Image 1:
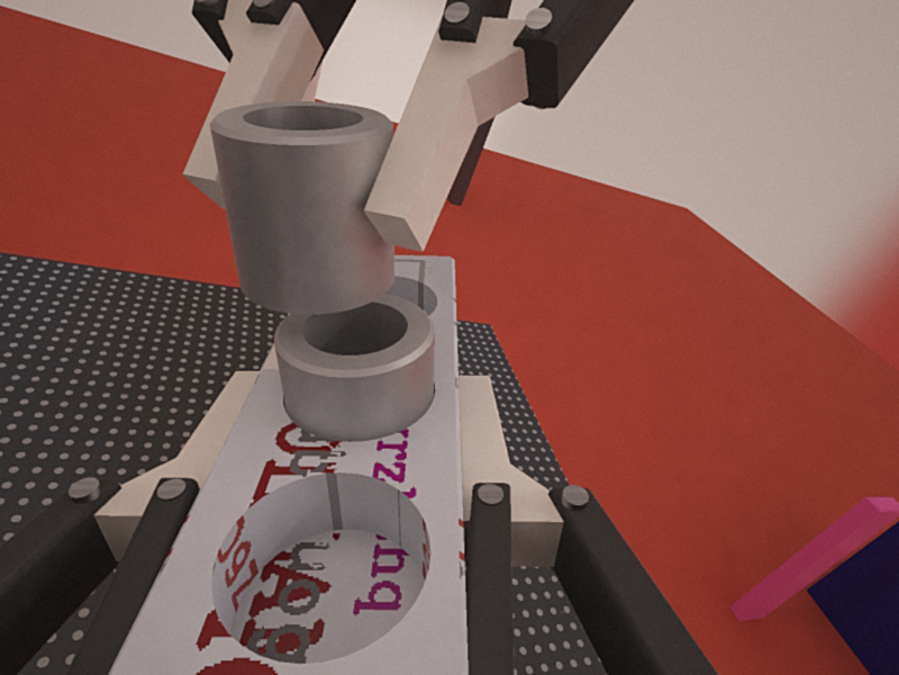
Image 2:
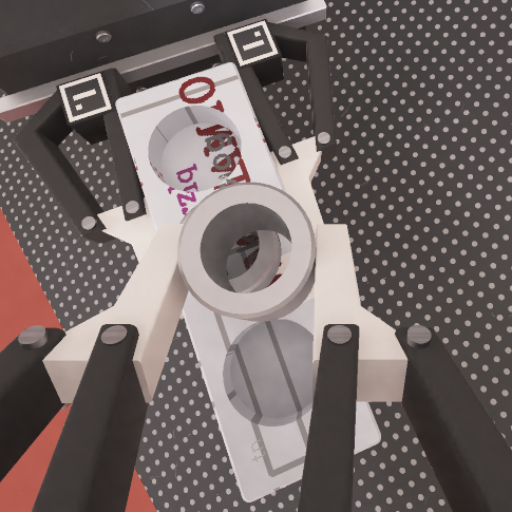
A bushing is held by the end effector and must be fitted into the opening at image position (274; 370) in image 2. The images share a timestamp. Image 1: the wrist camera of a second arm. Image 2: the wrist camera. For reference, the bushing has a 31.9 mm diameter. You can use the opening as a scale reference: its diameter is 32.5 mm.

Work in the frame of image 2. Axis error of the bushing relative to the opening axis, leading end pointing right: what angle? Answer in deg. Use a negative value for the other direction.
1
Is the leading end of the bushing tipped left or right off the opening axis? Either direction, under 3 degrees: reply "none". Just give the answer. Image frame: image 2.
none
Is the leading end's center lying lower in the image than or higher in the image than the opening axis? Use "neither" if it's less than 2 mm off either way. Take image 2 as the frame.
higher
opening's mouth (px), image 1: (380, 300)
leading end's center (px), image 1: (319, 275)
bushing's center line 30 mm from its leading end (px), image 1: (305, 127)
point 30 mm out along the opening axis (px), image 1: (375, 195)
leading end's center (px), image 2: (262, 265)
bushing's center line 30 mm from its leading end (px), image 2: (247, 248)
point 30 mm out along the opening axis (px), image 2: (266, 380)
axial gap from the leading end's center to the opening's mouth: 21.8 mm
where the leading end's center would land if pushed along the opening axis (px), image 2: (268, 273)
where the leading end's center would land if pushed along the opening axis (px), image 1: (329, 359)
